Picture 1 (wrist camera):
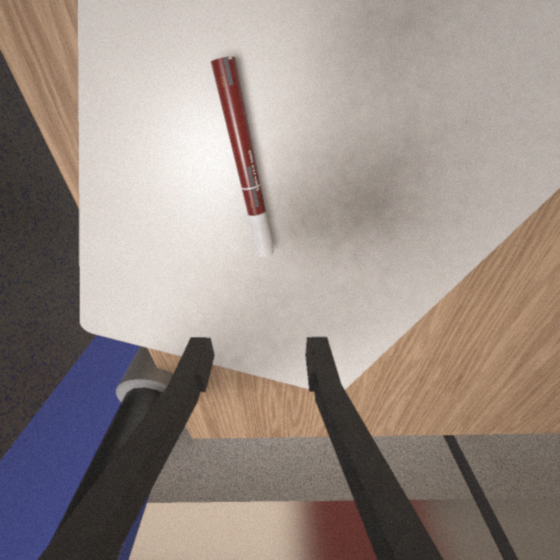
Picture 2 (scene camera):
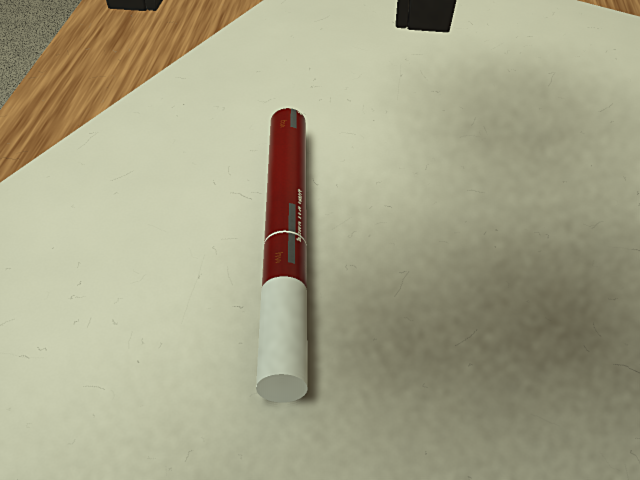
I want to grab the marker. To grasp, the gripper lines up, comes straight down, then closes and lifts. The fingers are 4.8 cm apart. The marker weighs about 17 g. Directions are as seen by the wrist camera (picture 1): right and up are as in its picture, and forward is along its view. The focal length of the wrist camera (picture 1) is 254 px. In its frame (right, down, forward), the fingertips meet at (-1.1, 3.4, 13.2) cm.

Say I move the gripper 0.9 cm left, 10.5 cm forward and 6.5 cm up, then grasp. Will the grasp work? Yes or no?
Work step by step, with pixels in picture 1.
Open fingertips: (233, 246) and (284, 246)
Their height above the table: 0.8 cm
Way in: clear.
The fingers overlap it by 0.8 cm from their tips.
Width at the pads: 1.7 cm
Once gripped, the pads press on it about 5° from head-on.
Weight: about 17 g
Center of mass: (248, 176), 6.4 cm horizontally from the middle of where it's gripped
The pads can hold that.
Answer: Yes

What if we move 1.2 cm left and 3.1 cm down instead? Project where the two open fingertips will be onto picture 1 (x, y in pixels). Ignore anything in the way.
(189, 405) and (281, 405)

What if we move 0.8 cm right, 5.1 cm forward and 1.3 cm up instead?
(242, 308) and (309, 308)

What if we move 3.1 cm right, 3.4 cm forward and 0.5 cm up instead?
(274, 325) and (348, 325)

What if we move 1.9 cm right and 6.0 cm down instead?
(249, 461) and (341, 461)
